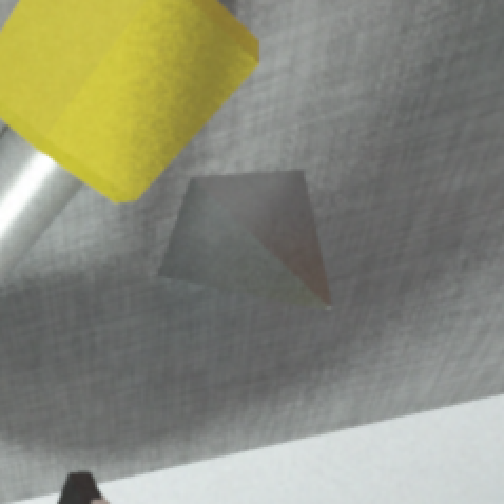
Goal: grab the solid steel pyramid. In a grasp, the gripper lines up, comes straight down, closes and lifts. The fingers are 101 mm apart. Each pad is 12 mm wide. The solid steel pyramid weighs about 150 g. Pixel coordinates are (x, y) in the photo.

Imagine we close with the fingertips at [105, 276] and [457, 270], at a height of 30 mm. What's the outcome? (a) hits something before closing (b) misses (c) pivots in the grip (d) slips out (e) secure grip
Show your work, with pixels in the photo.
Way in: clear.
The fingers overlap it by 20 mm from their tips.
Width at the pads: 13 mm
Once gripped, the pads press on it about 20° from head-on.
Weight: about 150 g
Center of mass: [247, 243], 1 mm horizontally from the middle of where it's gripped
The pads can hold that.
Answer: e
